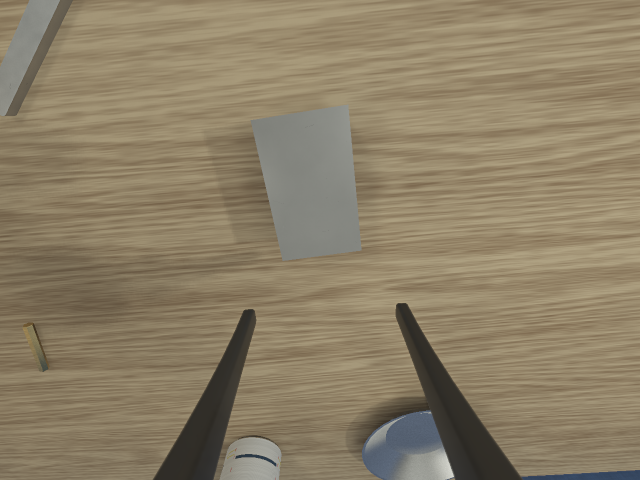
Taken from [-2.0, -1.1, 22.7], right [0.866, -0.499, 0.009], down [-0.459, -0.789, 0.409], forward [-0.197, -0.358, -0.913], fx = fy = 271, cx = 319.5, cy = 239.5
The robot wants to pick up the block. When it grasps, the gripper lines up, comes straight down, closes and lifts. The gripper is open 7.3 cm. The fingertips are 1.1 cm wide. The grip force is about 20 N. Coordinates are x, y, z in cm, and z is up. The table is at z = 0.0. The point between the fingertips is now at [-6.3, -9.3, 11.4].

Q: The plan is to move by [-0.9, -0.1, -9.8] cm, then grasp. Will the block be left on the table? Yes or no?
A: Yes

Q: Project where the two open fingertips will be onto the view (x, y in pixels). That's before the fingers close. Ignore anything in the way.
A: [271, 245] and [356, 241]

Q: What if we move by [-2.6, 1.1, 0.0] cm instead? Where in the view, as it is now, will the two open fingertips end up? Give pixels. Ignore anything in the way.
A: [202, 321] and [340, 315]

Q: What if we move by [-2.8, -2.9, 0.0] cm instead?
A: [245, 369] and [371, 364]
